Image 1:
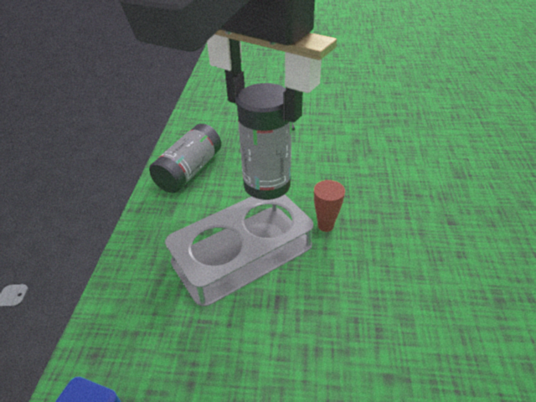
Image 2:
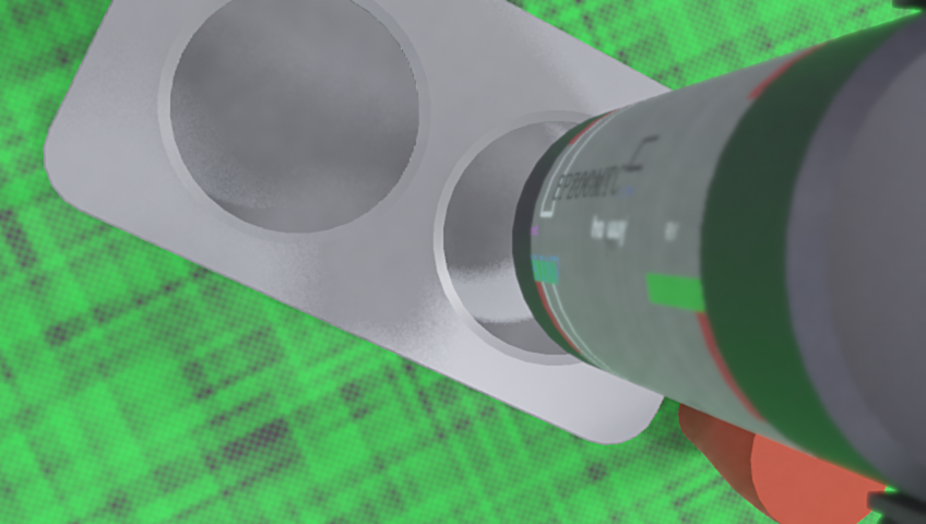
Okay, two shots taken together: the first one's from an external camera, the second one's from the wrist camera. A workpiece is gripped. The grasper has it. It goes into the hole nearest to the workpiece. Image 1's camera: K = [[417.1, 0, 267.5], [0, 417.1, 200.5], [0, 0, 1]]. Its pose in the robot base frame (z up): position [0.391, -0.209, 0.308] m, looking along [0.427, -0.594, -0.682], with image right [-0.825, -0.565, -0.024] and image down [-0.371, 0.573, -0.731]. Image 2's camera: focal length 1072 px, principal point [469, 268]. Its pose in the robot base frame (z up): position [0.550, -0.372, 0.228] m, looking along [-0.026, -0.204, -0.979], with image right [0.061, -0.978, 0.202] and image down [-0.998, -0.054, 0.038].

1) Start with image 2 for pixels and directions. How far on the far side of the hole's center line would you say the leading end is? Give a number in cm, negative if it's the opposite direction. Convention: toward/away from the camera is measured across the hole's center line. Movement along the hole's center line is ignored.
0.03
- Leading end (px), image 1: [267, 185]
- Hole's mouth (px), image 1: [268, 219]
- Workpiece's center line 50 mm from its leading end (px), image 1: [265, 137]
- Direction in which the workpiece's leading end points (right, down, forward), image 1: [0.02, 0.73, 0.68]
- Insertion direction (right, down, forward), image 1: [0.02, 0.73, 0.68]
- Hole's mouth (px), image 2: [559, 238]
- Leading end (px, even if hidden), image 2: [637, 241]
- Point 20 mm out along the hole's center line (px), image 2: [592, 239]
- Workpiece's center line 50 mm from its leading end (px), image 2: [799, 248]
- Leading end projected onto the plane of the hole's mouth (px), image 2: [560, 238]
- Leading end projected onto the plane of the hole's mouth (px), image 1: [268, 219]
